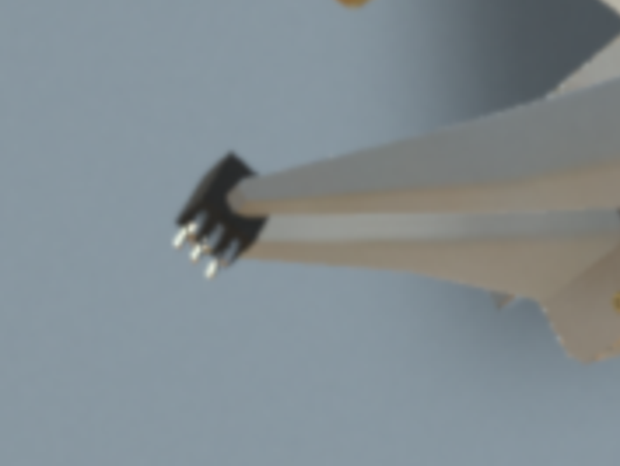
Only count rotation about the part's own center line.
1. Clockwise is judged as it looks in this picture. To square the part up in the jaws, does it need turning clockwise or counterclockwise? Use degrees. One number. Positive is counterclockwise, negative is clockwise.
0
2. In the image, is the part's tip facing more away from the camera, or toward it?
Toward
